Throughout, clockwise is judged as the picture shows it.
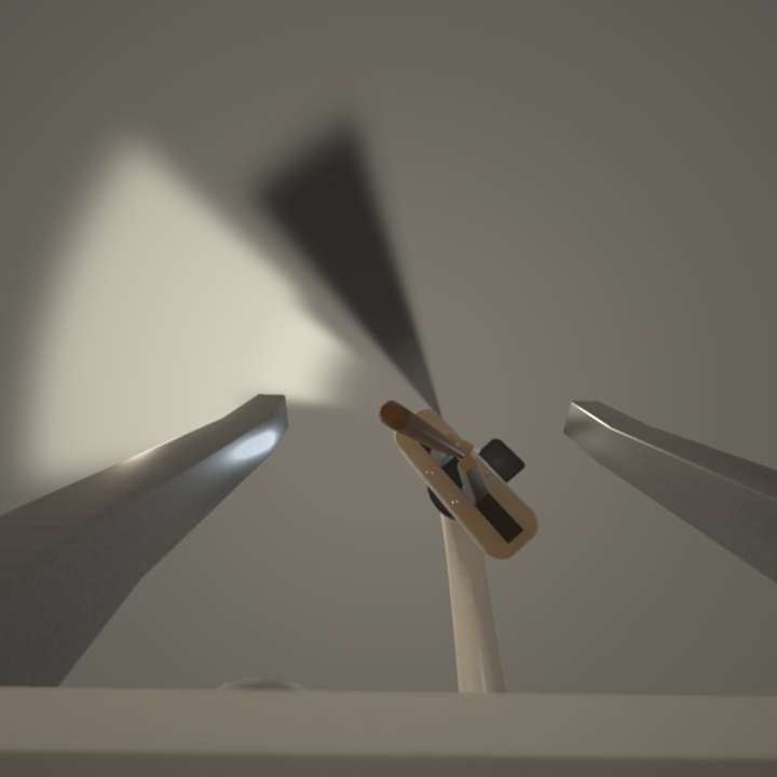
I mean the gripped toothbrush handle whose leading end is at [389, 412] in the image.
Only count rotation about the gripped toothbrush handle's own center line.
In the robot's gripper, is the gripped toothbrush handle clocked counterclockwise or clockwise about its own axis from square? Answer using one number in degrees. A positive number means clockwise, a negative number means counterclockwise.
-14
